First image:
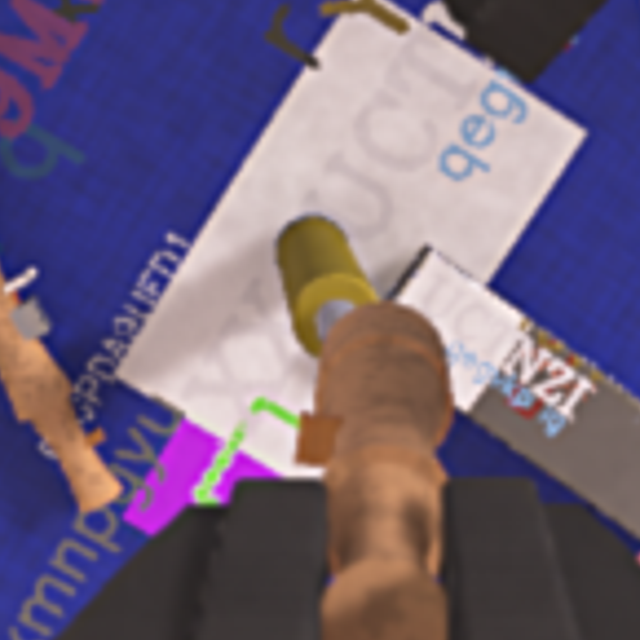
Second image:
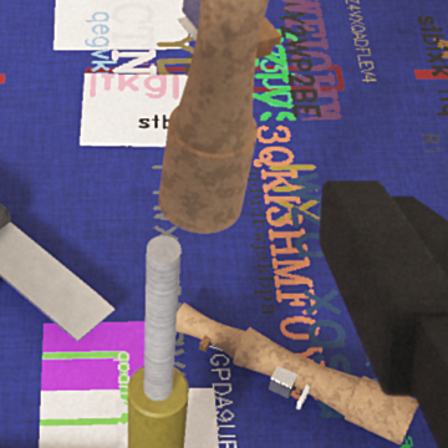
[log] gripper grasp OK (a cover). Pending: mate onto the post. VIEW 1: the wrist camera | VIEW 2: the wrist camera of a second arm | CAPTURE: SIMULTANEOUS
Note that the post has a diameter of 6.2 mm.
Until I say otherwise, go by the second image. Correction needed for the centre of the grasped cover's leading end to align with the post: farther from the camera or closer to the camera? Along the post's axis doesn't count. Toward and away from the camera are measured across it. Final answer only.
farther
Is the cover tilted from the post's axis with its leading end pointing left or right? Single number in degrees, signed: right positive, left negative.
-4
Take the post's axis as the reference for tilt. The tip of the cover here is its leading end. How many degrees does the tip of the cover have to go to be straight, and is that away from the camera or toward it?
4°, away from the camera
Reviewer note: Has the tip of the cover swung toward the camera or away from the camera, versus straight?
The tip has swung 4° toward the camera.
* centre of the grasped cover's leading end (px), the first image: (383, 363)
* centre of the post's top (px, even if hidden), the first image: (366, 399)
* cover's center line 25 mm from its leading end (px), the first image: (383, 427)
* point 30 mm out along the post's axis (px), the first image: (391, 467)
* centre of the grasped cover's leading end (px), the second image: (199, 203)
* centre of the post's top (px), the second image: (163, 249)
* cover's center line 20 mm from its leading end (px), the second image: (215, 109)
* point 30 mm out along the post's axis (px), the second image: (168, 134)
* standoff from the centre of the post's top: 22 mm
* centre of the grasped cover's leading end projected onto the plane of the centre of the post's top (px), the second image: (193, 283)
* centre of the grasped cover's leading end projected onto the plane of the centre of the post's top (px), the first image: (365, 323)
